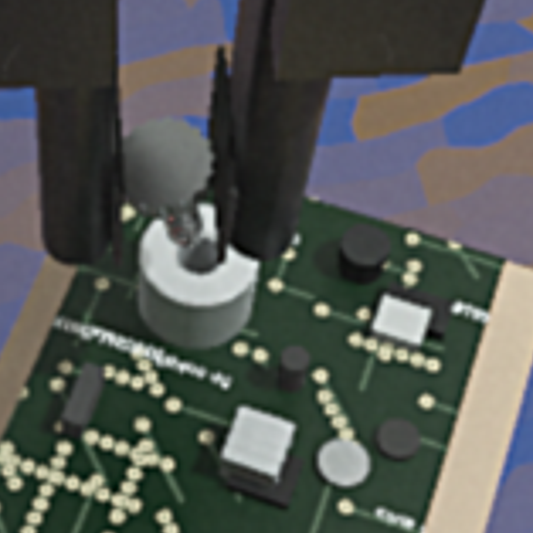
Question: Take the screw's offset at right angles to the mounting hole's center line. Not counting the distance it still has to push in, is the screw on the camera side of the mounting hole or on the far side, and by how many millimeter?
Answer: On the camera side, 3 mm.
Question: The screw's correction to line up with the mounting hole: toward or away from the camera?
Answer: Away
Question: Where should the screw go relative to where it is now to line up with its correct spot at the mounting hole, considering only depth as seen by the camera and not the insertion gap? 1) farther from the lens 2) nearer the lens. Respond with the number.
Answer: 1
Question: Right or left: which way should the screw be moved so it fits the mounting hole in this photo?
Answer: right
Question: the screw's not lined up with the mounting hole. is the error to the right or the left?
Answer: to the left
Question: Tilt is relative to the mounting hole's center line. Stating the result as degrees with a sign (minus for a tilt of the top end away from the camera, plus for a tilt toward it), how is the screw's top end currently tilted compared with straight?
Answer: +9°
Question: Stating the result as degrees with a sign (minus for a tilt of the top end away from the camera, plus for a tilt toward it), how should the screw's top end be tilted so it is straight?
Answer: -9°
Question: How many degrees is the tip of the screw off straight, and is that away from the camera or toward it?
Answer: 9°, away from the camera
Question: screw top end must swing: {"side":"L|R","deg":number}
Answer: {"side":"R","deg":10}
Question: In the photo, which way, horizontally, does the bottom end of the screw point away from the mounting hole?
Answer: Right
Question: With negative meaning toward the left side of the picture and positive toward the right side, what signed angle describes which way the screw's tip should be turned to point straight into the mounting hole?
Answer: -10°
